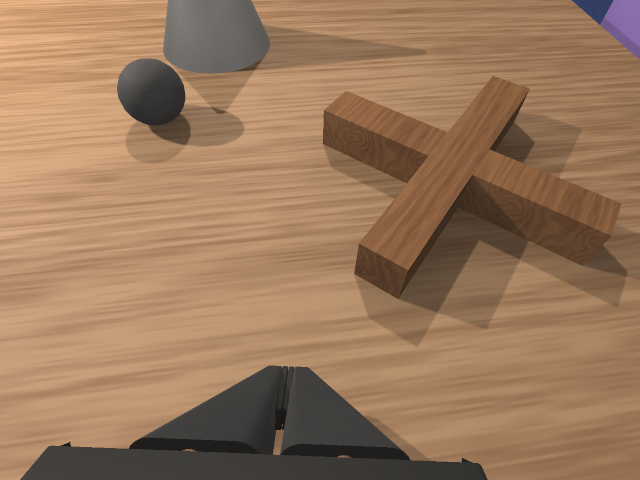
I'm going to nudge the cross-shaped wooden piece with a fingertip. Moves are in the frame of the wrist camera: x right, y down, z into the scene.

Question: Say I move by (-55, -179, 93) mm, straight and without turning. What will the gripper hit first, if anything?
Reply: Nothing

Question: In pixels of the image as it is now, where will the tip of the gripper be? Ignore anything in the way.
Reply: (207, 23)

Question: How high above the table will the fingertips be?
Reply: 48 mm
